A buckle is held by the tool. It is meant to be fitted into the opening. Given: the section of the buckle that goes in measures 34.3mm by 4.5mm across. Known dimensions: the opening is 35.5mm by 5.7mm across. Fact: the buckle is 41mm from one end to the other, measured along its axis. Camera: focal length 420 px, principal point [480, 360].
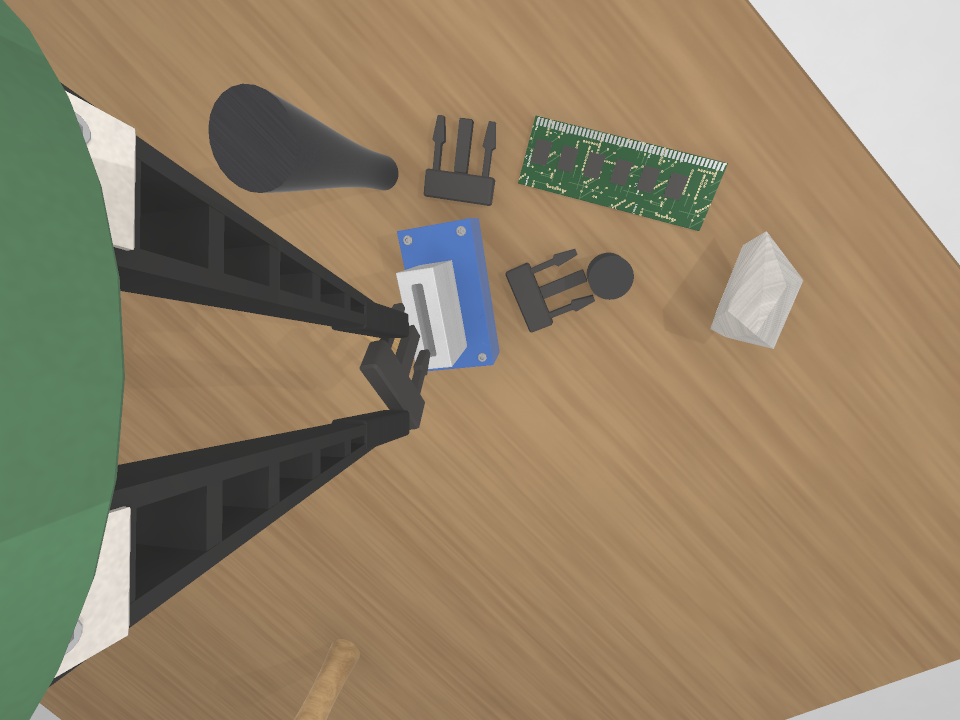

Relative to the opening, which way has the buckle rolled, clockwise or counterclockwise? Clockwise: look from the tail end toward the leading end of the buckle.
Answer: counterclockwise
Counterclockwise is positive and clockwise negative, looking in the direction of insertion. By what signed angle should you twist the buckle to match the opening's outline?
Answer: -5°
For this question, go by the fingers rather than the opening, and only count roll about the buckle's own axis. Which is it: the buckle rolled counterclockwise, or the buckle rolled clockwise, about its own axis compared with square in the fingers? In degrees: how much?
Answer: 12 degrees counterclockwise
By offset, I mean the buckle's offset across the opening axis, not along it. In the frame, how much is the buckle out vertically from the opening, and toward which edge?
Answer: 1 mm, toward the bottom edge
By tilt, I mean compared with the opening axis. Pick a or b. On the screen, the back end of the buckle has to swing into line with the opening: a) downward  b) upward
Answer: b
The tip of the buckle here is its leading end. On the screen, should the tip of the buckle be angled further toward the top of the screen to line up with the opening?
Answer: No
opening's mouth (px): [424, 321]
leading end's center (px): [412, 330]
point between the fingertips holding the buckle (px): [394, 374]
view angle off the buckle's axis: 43 degrees
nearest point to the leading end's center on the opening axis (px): [414, 328]
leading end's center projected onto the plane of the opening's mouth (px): [422, 323]
